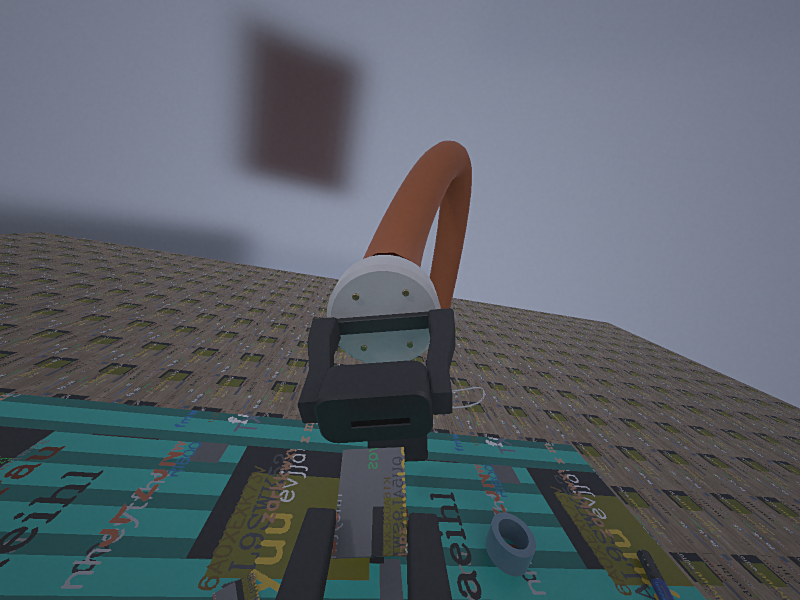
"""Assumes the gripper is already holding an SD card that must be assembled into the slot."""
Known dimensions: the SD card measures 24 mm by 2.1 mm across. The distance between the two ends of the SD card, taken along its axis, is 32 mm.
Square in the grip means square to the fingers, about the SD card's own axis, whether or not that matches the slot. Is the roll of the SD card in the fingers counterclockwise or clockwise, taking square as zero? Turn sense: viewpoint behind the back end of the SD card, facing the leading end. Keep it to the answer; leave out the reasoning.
counterclockwise
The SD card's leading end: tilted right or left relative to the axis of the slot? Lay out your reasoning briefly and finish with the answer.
Leading end at (373, 449)
30 mm back along its center line: (370, 548)
If it were straight, that would be at (366, 536)
The difference has a component of 5.2 px right
At about 3.21 px/mm, that's 5.2 / 3.21 = 1.6 mm
Its back end leans asin(1.6 / 30) = 3° that way, so its leading end points left
Answer: left
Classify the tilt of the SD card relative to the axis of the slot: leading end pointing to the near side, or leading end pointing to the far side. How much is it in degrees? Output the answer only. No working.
near side, 21 deg
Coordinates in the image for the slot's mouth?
(380, 423)
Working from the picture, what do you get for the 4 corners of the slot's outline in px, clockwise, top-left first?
(350, 422), (409, 418), (409, 424), (351, 427)
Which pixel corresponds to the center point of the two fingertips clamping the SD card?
(371, 522)
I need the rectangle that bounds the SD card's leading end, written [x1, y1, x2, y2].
[343, 446, 404, 451]
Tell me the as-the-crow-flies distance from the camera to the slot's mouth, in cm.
13.5 cm
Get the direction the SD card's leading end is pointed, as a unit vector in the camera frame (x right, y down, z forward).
[-0.03, -0.71, 0.71]
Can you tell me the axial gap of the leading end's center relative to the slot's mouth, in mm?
11.2 mm
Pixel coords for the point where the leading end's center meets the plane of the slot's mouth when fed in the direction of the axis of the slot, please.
(375, 426)
